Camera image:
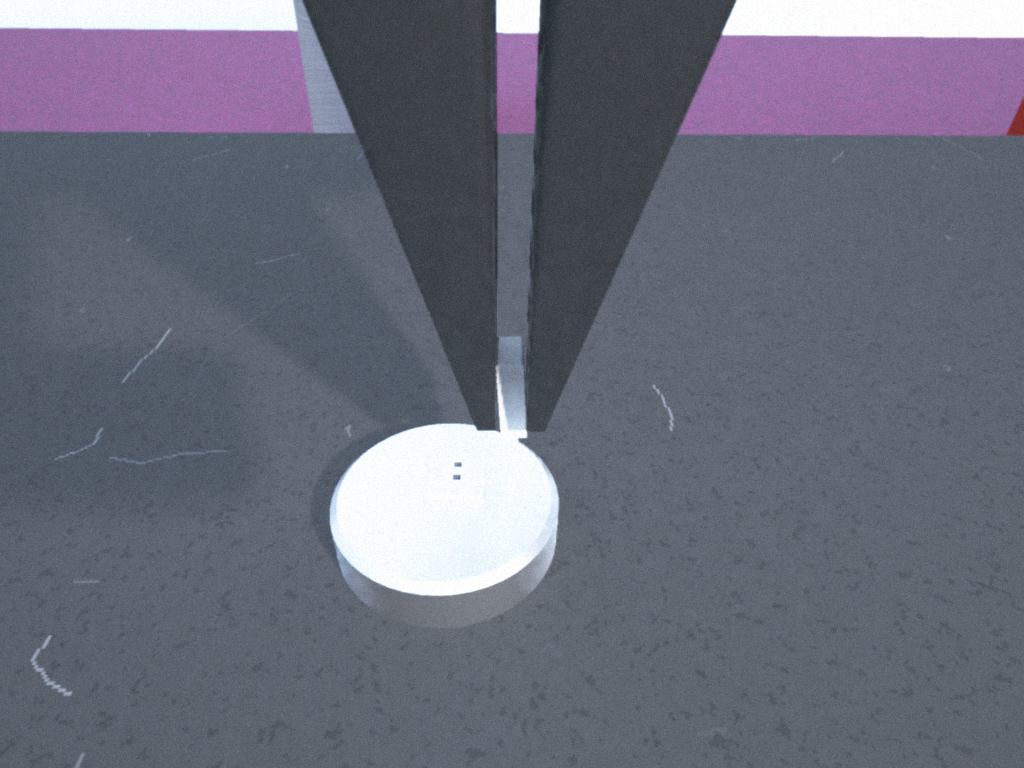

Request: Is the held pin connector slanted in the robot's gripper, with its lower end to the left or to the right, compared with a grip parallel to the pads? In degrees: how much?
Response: Right, 3.2 degrees

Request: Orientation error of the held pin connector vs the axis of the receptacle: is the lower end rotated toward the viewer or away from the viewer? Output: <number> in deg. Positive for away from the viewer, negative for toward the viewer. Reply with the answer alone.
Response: 3.6

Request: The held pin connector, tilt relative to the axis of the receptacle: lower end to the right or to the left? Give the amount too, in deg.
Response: Right, 3.3 degrees

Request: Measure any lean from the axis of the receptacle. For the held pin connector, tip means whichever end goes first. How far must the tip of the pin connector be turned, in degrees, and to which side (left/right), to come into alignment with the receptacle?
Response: 3.3 degrees, left
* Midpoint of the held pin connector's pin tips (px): (515, 456)
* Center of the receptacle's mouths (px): (457, 469)
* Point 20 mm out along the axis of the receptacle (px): (453, 388)
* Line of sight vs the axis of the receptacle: 45.6 degrees
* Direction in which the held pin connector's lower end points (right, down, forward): [0.04, 0.76, 0.65]
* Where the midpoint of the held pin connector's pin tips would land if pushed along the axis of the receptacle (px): (515, 468)
